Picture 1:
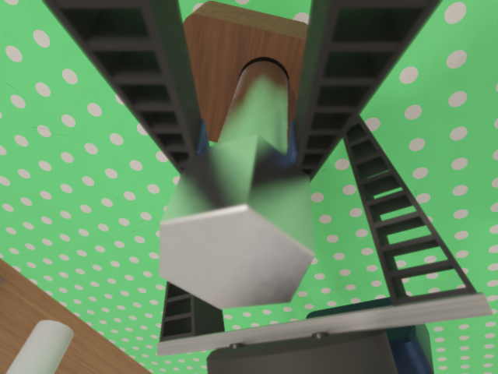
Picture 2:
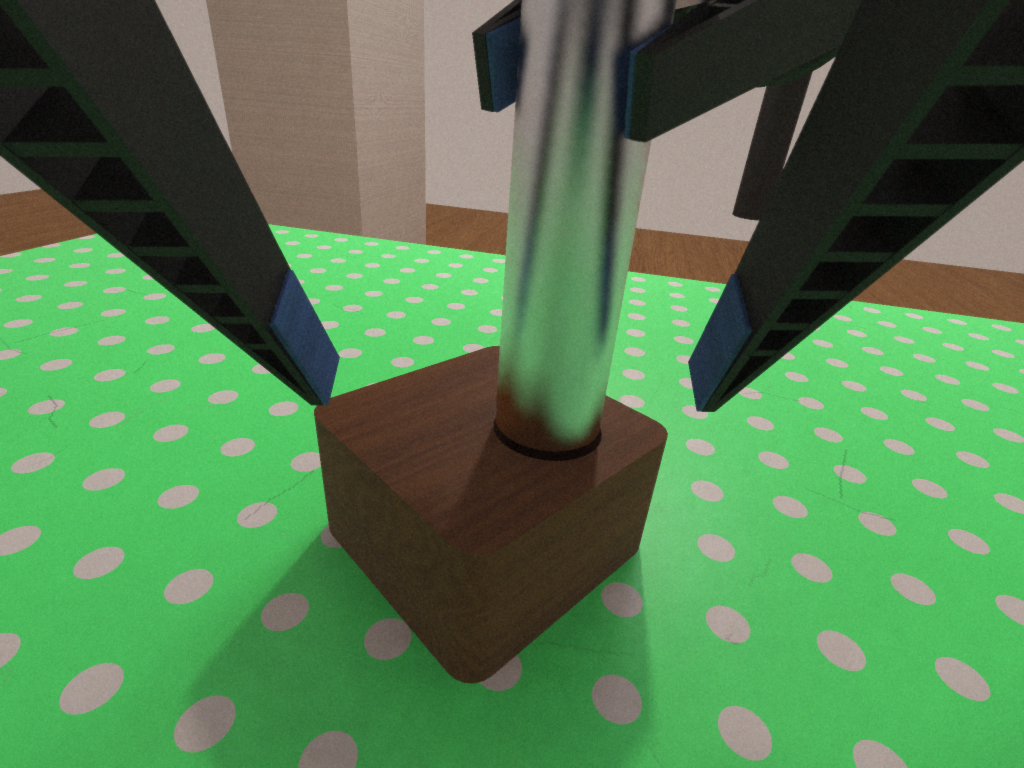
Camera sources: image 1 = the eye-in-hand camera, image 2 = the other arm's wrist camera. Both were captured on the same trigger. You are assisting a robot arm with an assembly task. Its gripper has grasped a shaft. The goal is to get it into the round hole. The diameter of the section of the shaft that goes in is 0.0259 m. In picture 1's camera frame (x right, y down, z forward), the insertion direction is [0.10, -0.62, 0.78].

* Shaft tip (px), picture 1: (263,86)
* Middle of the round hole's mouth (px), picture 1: (263,83)
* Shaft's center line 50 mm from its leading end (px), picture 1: (255,133)
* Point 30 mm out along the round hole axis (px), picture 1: (259,107)
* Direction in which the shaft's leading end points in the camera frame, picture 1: [0.10, -0.62, 0.77]
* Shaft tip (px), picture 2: (547,420)
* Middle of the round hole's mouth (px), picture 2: (547,427)
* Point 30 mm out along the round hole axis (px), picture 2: (561,316)
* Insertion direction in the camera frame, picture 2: [-0.07, 0.87, 0.48]
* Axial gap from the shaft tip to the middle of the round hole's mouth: 2.6 mm
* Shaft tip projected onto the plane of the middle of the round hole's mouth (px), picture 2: (546,428)
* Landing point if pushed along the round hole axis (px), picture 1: (263,84)

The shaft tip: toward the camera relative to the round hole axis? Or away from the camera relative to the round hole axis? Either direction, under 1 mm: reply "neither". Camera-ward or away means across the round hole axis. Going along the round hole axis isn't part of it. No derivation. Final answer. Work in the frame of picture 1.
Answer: neither
